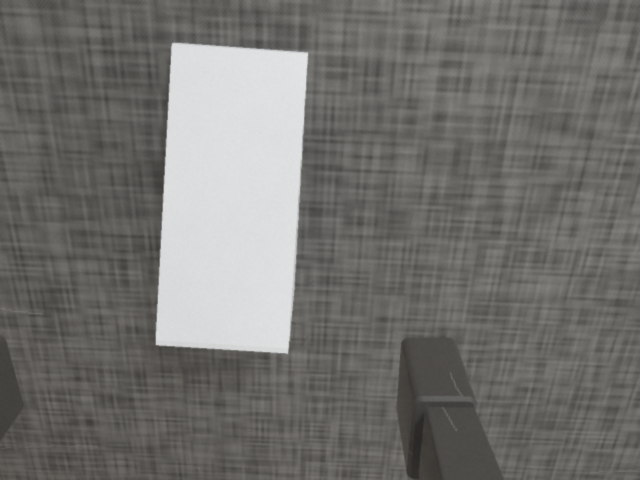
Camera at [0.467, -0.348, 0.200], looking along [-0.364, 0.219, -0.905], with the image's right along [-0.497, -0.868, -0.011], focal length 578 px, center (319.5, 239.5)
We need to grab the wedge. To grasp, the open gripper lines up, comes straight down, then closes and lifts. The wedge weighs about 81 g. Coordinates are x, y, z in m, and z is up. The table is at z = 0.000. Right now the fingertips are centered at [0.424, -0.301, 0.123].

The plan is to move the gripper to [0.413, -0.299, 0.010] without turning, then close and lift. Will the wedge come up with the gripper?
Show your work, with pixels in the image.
Open fingertips: [188, 192] and [368, 193]
Their height above the table: 0.010 m
Way in: a finger hits the wedge at [162, 228].
Answer: No

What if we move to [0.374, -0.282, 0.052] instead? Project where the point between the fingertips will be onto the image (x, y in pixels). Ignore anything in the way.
[288, 365]

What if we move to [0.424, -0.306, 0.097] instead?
[250, 279]

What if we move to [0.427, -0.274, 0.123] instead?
[66, 425]

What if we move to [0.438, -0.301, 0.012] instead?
[245, 129]
